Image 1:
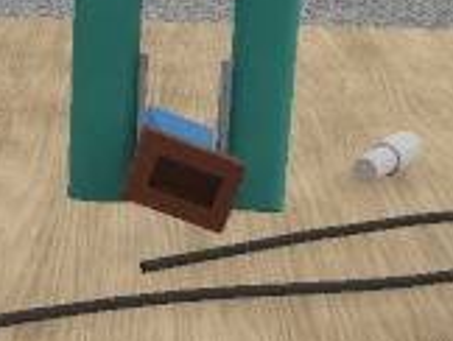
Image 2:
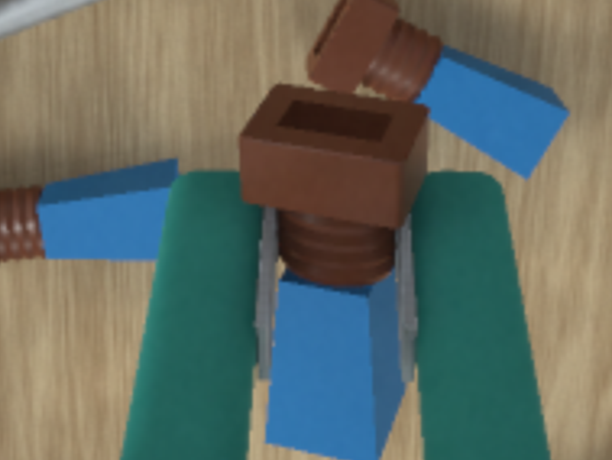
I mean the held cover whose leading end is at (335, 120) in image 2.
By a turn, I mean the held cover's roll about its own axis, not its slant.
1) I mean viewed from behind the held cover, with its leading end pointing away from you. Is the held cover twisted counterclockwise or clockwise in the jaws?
Counterclockwise
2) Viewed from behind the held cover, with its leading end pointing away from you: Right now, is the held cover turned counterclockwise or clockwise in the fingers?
Counterclockwise
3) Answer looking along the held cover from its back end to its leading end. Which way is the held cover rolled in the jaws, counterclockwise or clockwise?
Counterclockwise
